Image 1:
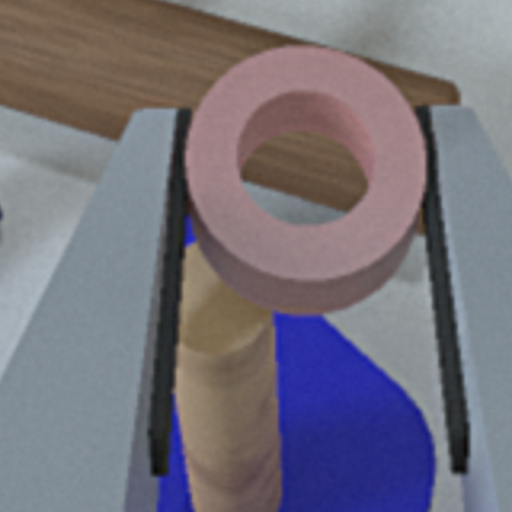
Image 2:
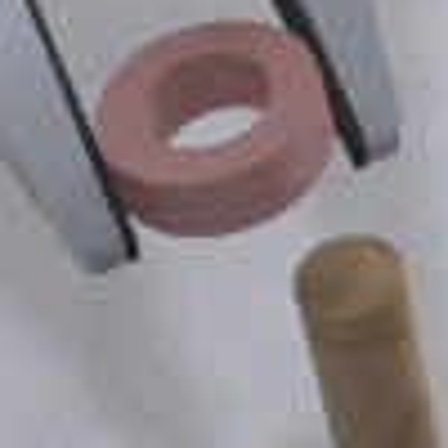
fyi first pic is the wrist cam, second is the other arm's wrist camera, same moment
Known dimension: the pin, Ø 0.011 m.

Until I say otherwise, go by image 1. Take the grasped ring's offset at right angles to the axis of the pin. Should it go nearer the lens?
No
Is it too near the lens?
Yes
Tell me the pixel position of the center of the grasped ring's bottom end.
(303, 195)
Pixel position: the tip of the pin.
(216, 294)
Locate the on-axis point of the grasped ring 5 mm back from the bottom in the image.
(305, 167)
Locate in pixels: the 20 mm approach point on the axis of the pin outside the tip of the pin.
(206, 198)
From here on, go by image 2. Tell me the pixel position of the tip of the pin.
(348, 276)
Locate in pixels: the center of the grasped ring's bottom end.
(224, 154)
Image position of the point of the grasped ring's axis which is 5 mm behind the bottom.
(211, 115)
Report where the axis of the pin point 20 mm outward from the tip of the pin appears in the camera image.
(313, 127)
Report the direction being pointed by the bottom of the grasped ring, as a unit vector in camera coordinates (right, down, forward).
[0.15, 0.77, 0.62]
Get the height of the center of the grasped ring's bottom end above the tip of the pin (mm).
21 mm
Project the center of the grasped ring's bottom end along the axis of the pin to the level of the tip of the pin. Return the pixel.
(266, 309)
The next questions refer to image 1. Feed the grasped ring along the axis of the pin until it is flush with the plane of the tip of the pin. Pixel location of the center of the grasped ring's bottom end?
(304, 295)
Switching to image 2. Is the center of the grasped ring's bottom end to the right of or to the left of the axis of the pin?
left
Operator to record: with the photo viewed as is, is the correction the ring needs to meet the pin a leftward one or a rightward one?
Rightward
